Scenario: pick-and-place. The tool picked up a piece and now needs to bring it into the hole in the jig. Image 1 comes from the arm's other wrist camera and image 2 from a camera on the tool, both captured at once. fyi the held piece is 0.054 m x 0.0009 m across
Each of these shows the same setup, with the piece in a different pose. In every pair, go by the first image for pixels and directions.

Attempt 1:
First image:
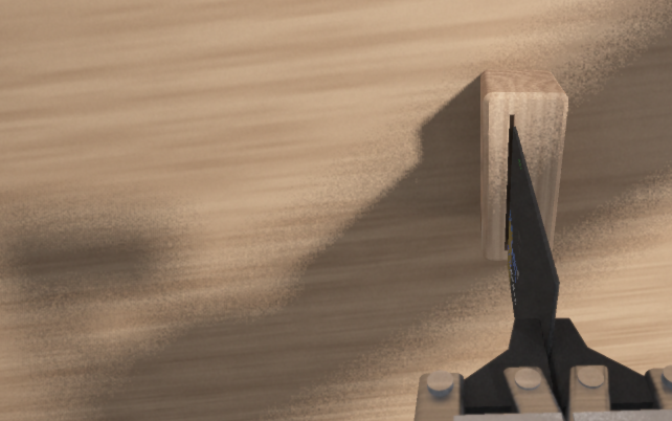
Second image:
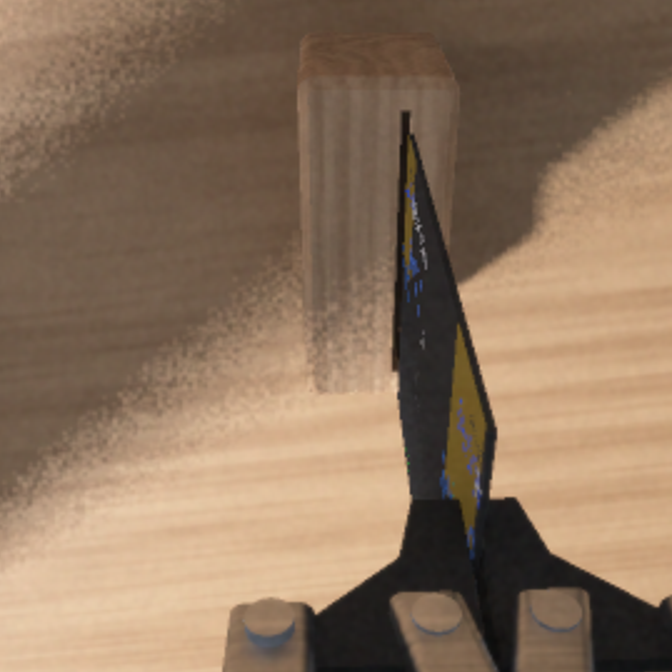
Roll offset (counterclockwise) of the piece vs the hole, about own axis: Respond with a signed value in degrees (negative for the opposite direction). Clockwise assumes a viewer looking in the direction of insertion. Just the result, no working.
0
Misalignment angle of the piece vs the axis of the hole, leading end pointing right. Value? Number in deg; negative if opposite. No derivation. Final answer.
0
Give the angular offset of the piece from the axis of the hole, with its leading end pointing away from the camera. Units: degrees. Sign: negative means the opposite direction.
0
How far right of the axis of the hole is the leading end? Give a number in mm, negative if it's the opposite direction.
0.0
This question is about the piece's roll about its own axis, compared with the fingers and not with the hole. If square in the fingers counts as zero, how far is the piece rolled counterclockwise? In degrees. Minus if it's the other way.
0

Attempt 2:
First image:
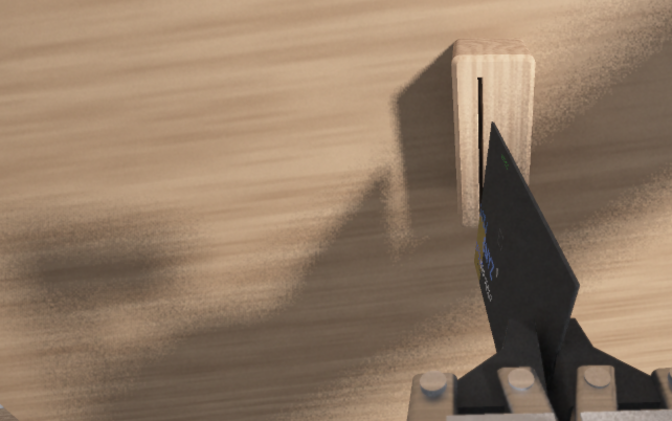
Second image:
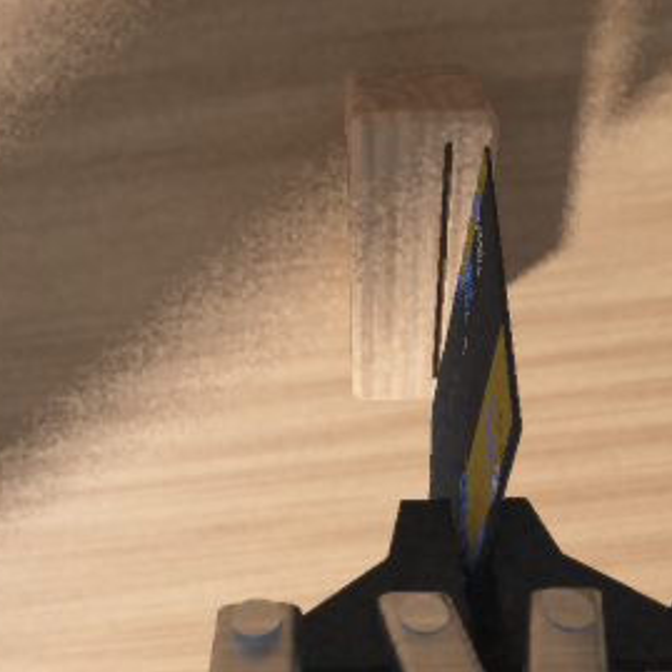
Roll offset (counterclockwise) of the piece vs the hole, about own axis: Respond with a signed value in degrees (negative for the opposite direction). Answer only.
-7
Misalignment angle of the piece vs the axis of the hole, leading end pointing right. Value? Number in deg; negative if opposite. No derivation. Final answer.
-7
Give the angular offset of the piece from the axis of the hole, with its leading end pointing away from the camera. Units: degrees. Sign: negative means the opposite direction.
-2
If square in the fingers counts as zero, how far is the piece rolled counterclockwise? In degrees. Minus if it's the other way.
-6

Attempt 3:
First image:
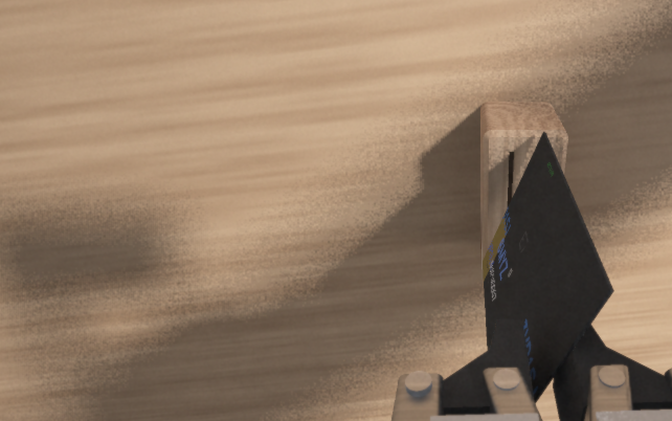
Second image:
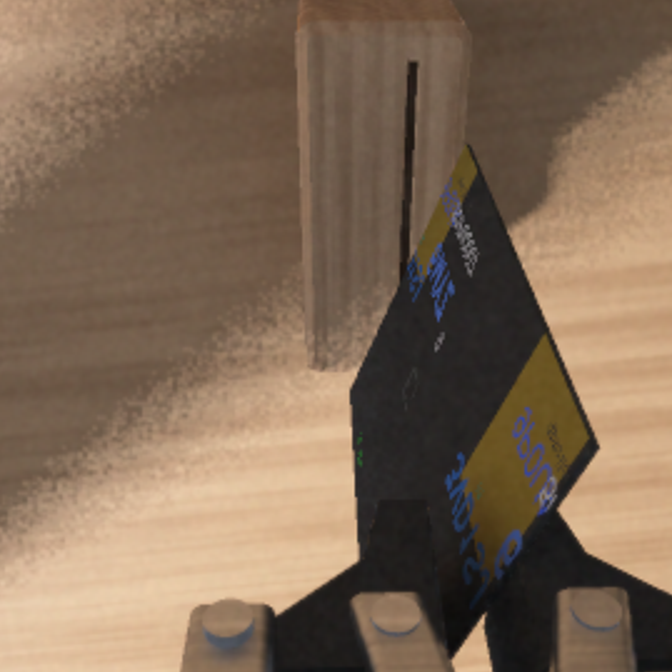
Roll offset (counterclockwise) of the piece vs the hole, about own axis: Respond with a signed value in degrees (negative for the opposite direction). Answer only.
-21
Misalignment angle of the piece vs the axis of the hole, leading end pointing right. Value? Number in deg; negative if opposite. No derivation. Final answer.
0
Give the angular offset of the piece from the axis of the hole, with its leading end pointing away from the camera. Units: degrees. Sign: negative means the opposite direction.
0
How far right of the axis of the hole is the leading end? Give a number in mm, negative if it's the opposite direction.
+2.1
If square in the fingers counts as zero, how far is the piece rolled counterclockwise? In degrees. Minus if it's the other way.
-21
